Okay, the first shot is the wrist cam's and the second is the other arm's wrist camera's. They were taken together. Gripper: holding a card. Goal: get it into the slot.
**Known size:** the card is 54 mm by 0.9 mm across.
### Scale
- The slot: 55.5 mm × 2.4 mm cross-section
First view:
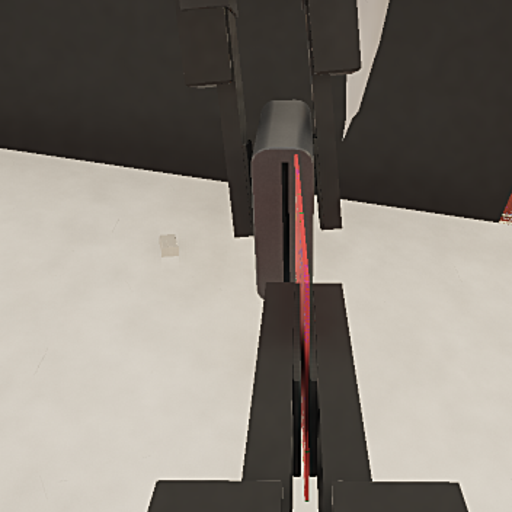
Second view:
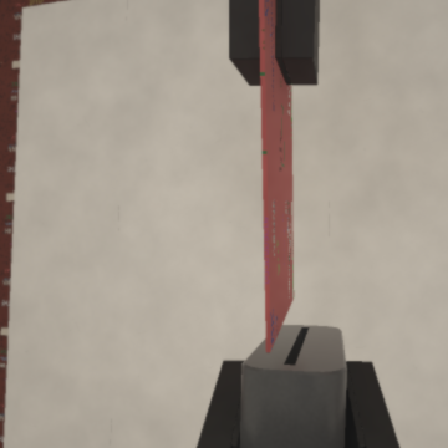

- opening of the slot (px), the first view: (286, 231)
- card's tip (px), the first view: (296, 228)
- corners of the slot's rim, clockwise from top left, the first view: (281, 162), (288, 162), (290, 292), (283, 292)
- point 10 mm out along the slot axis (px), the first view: (285, 246)
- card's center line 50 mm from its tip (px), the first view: (301, 304)
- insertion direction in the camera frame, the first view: [0.01, -0.45, 0.89]
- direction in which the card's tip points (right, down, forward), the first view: [-0.02, -0.34, 0.94]
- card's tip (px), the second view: (283, 319)
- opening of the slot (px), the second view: (299, 341)
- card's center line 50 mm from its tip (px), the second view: (280, 117)
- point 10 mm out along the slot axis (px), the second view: (300, 304)
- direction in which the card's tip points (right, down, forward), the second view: [0.01, 0.99, 0.15]
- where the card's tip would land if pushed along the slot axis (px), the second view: (282, 344)
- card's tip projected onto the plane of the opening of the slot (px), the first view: (296, 219)
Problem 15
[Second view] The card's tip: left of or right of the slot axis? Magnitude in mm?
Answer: left, 4 mm
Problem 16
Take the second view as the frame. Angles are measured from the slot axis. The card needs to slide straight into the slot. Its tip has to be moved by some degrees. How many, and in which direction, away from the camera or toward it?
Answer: 7.0 degrees, toward the camera.
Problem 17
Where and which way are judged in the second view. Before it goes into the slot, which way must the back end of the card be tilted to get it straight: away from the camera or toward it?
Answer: The back end must be tilted 7.0° away from the camera.
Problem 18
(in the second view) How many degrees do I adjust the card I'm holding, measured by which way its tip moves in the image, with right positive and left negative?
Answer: -2.3°
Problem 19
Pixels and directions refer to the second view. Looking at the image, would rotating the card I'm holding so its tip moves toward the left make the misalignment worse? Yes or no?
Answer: No
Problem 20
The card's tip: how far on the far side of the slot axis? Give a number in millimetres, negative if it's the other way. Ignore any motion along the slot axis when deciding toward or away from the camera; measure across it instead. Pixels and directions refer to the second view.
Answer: -5
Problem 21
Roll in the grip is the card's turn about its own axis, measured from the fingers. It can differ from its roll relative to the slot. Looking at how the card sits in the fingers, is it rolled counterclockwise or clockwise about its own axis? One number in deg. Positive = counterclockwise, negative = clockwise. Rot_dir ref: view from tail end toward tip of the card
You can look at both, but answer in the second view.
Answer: 0.1
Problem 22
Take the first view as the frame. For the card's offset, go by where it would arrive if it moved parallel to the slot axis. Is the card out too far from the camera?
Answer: No
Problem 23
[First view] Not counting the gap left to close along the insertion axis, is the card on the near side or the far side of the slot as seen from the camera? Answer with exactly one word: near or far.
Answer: near
